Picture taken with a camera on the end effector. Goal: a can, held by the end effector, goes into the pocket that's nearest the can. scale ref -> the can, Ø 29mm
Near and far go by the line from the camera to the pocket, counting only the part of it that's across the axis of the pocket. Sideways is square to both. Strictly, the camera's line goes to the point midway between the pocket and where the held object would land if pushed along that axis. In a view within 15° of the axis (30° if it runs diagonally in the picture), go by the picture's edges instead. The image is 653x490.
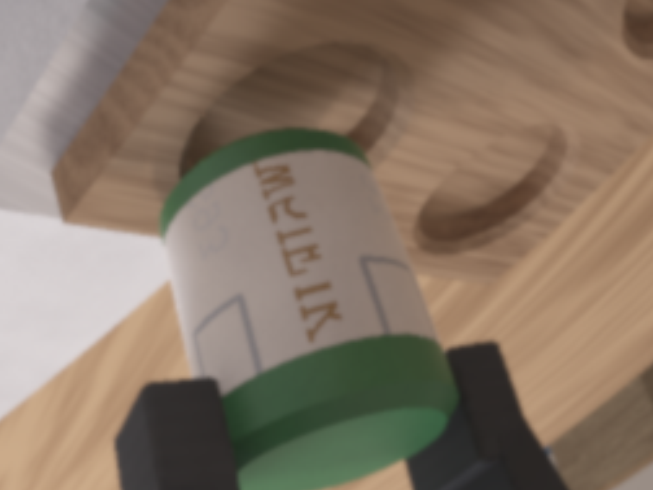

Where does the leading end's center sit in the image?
[262, 192]
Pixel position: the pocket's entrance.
[301, 140]
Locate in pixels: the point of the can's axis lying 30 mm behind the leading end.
[326, 403]
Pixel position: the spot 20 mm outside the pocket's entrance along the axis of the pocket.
[359, 264]
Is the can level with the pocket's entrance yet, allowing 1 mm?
No
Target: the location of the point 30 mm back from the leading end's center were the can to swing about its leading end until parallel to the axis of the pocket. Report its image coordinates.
[342, 399]
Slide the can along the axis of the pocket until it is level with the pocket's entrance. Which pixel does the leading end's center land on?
[250, 163]
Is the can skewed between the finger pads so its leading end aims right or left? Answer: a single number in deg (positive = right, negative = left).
0.0
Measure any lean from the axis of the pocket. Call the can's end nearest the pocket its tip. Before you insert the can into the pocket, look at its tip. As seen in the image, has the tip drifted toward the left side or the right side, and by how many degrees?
The right side, 3.5 degrees
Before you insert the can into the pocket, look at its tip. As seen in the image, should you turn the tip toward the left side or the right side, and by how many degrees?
The left side, 3.5 degrees
